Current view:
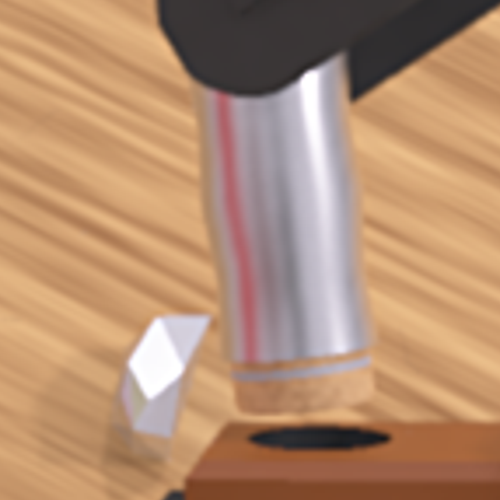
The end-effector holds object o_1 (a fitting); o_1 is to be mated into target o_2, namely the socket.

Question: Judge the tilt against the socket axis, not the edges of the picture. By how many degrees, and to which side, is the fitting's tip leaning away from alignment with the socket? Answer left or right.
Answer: 6 degrees, right

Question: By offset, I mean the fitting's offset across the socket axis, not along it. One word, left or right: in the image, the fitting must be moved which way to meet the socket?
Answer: right

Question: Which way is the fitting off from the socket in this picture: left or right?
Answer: left
